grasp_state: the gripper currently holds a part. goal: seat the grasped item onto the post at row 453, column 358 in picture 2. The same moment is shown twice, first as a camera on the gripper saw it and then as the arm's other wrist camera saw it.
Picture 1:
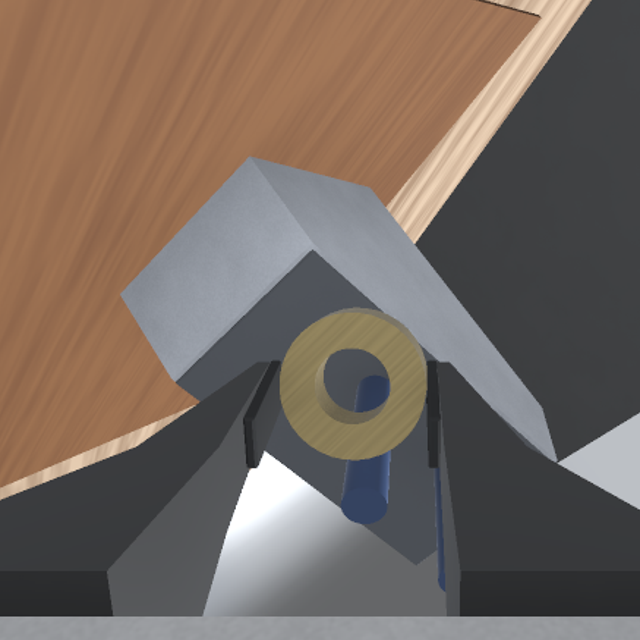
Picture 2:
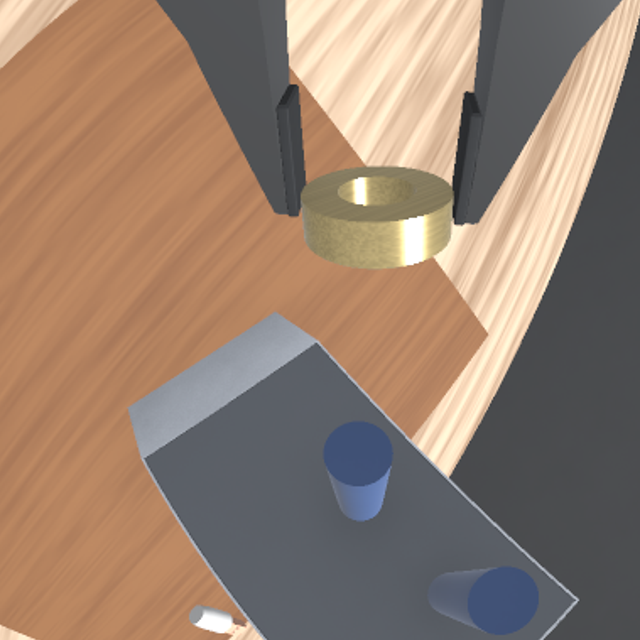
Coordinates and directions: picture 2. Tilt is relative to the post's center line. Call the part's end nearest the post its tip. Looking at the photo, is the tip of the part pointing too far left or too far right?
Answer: It's pointing too far right.

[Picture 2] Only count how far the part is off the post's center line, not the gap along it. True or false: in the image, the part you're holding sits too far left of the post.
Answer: False

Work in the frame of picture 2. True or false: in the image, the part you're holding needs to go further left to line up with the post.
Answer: True

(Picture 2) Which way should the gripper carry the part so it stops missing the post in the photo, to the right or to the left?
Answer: It should carry it to the left.

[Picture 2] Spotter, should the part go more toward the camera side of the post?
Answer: Yes

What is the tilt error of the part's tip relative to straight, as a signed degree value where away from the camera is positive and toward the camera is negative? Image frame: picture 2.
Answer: -21°

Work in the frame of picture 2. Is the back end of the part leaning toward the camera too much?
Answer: No

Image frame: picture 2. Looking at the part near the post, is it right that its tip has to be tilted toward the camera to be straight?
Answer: No
